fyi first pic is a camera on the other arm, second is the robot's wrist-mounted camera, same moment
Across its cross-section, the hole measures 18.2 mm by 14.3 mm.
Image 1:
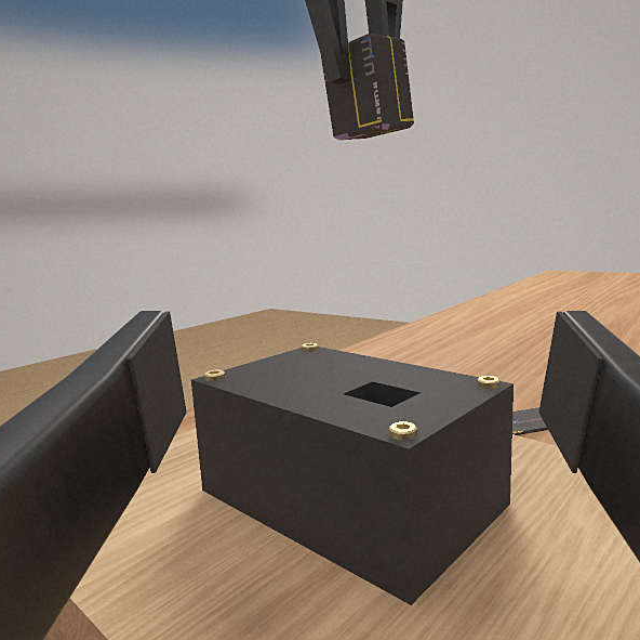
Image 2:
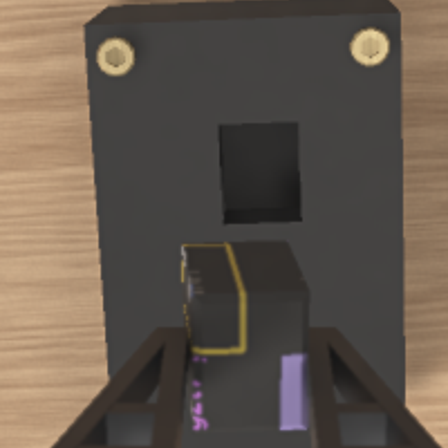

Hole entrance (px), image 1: [381, 393]
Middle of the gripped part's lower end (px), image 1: [373, 134]
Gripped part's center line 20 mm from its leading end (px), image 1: [363, 54]
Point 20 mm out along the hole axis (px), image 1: [379, 326]
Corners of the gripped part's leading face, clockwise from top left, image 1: [338, 140], [382, 129], [409, 128], [366, 138]
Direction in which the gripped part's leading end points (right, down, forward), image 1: [0.15, 0.96, 0.25]
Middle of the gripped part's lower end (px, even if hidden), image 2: [234, 303]
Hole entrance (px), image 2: [260, 173]
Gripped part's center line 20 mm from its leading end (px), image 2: [250, 359]
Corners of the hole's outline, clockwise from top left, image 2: [218, 124], [298, 121], [301, 221], [222, 224]
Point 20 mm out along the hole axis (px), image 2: [259, 197]
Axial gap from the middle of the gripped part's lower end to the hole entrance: 72.5 mm
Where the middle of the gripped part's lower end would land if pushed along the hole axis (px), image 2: [244, 188]
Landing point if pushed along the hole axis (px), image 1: [380, 389]
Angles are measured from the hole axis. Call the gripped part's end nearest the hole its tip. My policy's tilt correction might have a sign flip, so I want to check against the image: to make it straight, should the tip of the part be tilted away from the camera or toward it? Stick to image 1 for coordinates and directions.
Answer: The tip should be tilted toward the camera.
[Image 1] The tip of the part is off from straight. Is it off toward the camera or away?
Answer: away
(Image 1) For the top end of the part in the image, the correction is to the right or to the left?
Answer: right
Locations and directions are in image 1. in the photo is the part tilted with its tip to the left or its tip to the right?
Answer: right
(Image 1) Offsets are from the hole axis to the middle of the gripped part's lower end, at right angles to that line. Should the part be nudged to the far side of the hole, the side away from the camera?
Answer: No
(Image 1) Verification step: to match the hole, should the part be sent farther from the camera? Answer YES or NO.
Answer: NO
